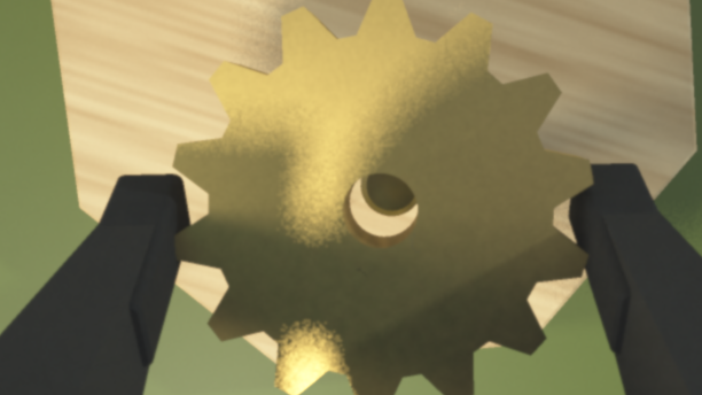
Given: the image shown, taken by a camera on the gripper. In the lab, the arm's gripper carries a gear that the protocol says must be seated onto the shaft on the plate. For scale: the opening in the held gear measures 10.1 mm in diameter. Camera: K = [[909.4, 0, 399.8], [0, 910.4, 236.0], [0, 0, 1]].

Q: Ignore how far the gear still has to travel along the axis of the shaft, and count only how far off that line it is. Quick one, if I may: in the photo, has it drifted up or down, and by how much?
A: Down, 2.0 mm
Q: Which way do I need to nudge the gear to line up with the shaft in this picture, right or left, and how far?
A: Right, 1.1 mm
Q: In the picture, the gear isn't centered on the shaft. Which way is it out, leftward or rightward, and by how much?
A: Leftward, 1.1 mm
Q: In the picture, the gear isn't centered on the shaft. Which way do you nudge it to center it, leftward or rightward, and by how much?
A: Rightward, 1.1 mm
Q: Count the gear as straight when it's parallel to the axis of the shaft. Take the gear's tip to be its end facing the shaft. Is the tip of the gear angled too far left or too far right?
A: Too far right
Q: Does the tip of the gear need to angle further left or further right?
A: Further left
